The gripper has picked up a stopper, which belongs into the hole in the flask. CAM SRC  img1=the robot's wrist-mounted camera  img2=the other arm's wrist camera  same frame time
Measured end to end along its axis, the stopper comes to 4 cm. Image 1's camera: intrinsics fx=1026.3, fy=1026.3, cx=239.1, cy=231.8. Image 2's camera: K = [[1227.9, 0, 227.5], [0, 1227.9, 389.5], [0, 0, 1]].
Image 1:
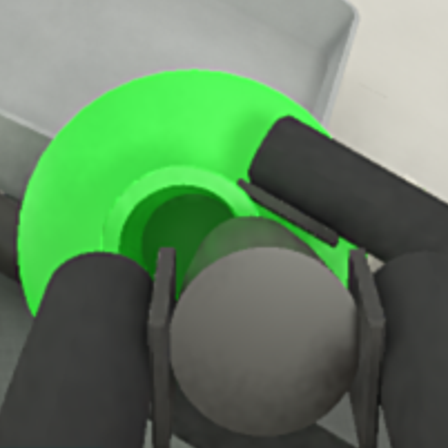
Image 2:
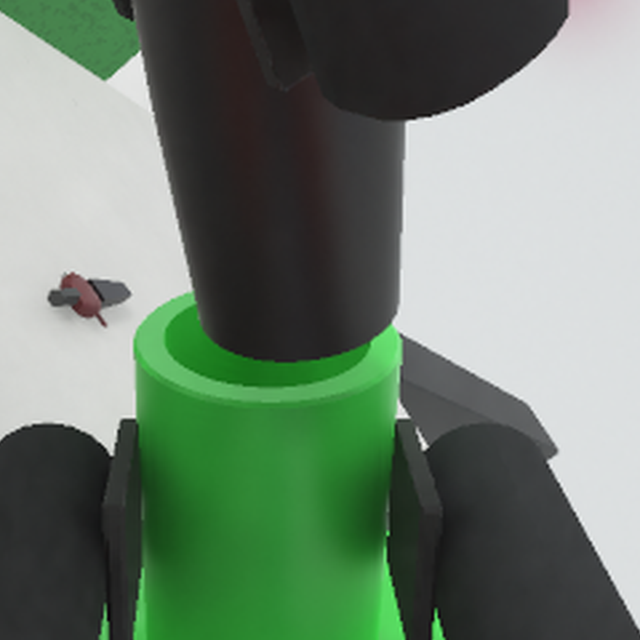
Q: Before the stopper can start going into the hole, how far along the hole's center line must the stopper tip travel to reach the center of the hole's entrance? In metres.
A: 0.0084 m
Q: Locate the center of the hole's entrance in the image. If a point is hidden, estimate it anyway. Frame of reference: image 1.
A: [183, 248]
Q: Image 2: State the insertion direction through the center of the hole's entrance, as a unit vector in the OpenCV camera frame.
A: [0.00, 0.86, 0.50]
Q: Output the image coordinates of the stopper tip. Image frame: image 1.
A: [250, 273]
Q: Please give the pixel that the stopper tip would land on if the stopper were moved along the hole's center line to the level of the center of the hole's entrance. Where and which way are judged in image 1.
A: [249, 271]
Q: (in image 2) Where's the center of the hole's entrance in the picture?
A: [267, 336]
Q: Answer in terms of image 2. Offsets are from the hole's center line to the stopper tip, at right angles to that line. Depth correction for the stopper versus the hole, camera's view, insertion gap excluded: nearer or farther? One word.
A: farther
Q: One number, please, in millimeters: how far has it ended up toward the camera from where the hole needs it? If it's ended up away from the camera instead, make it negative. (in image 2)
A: +10.4 mm
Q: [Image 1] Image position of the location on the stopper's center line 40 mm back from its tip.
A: [265, 341]
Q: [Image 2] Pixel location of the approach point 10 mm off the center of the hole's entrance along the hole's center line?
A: [268, 239]
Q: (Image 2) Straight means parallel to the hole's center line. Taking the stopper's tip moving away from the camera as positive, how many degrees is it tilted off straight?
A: 5°
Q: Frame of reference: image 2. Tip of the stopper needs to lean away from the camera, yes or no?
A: No
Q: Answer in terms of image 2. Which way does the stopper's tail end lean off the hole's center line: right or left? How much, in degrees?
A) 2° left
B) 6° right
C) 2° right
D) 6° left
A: D
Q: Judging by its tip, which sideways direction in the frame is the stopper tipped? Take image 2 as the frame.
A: Right
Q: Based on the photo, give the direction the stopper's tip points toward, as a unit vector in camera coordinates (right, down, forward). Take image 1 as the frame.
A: [-0.03, -0.14, 0.99]
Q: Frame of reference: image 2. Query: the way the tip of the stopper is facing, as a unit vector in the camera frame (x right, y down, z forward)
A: [0.11, 0.81, 0.57]
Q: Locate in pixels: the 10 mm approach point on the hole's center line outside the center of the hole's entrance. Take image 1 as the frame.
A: [179, 250]
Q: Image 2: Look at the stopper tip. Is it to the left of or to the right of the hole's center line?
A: right
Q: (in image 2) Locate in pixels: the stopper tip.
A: [298, 305]
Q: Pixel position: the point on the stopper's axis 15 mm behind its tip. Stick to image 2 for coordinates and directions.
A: [283, 141]
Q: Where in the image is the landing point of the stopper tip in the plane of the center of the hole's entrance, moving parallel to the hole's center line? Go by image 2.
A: [295, 391]
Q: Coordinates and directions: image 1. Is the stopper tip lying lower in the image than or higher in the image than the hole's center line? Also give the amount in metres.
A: lower, 0.0034 m
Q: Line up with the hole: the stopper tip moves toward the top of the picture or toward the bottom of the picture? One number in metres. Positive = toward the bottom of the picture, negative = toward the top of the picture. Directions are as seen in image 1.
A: -0.0034
